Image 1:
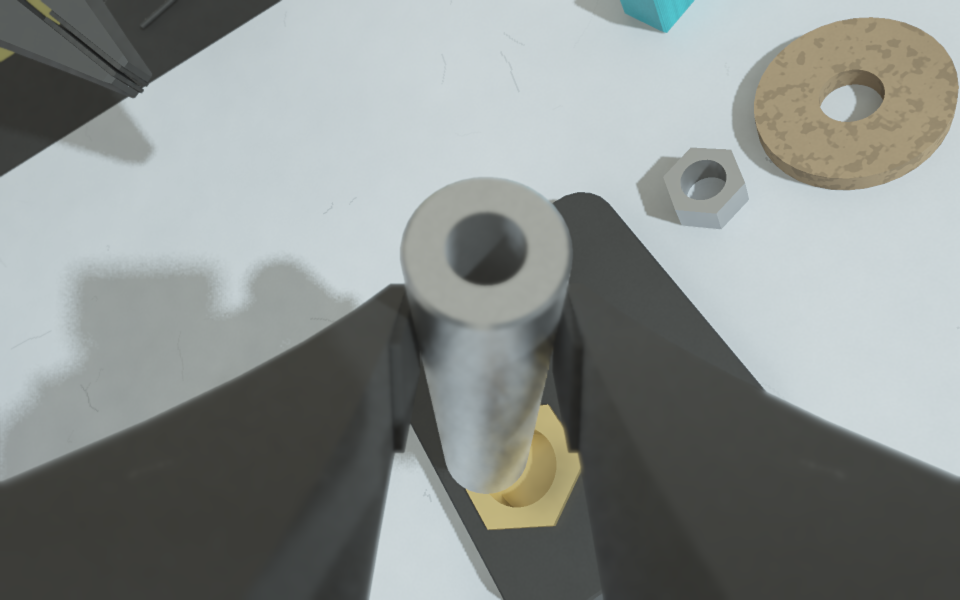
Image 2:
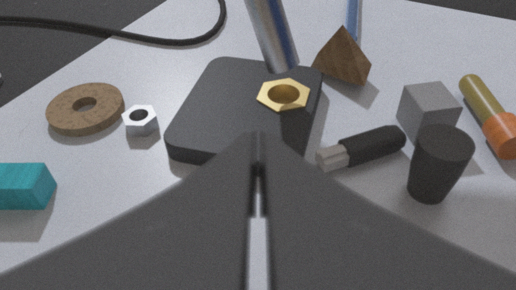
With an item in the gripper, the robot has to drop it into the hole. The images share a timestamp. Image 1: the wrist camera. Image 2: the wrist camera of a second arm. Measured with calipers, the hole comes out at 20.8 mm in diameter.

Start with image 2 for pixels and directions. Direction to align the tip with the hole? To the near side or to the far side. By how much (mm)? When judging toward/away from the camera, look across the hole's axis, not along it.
0.2 mm to the far side
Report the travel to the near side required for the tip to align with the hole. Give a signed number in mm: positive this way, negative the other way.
-0.2
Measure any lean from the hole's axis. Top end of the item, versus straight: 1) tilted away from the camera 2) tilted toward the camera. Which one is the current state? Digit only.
1
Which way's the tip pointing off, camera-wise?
Toward the camera.
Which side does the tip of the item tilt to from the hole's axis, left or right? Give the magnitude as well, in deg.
18° right
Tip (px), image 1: (486, 451)
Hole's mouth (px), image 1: (518, 466)
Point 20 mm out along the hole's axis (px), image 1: (487, 452)
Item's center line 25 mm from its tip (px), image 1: (486, 424)
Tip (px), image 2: (283, 66)
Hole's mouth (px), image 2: (283, 93)
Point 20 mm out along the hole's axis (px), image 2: (284, 67)
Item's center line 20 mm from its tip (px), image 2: (273, 34)
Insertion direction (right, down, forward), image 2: [0.03, 0.71, 0.70]
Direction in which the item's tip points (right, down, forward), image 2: [0.33, 0.83, 0.45]
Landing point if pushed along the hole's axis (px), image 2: (283, 94)
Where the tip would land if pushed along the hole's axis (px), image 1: (517, 465)
